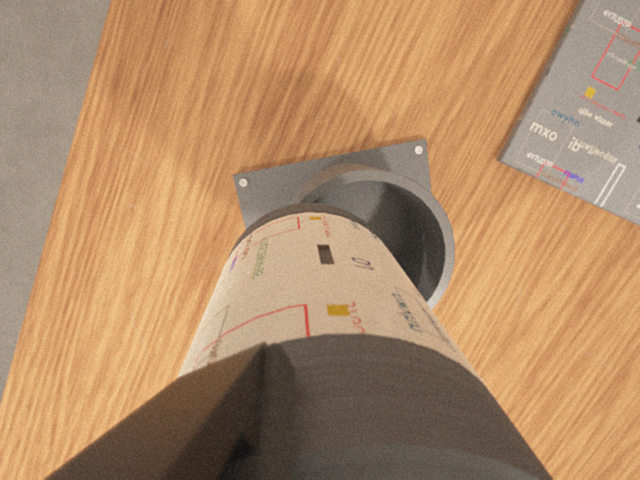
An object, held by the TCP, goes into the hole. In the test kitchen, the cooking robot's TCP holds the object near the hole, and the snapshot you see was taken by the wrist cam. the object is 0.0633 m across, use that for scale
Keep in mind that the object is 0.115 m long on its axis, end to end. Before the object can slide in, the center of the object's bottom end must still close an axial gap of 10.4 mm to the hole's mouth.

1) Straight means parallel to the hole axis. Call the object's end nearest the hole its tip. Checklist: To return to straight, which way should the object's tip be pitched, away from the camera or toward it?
The tip should be pitched 6° away from the camera.
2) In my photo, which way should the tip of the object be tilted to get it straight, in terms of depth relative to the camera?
Away from the camera
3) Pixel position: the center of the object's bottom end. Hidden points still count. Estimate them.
[309, 281]
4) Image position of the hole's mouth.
[366, 260]
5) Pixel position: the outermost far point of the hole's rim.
[383, 329]
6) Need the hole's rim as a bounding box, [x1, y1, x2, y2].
[287, 180, 445, 332]
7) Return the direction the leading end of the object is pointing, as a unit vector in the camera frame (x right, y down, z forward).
[-0.08, -0.35, 0.93]
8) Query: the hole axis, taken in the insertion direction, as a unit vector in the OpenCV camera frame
[-0.03, -0.26, 0.96]
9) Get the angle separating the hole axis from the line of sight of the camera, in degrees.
19
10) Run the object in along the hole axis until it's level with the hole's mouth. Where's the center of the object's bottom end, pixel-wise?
[308, 273]
